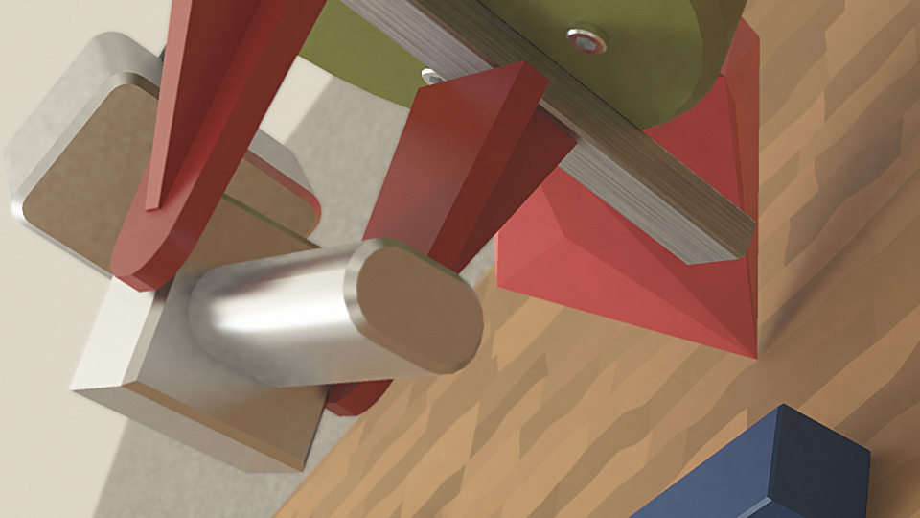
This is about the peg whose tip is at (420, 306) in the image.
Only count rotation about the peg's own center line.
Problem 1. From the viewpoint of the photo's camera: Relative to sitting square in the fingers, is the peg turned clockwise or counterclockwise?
Counterclockwise

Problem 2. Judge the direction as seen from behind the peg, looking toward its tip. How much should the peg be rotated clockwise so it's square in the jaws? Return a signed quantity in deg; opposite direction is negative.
-5

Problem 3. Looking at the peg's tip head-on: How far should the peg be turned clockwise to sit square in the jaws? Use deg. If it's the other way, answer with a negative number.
5
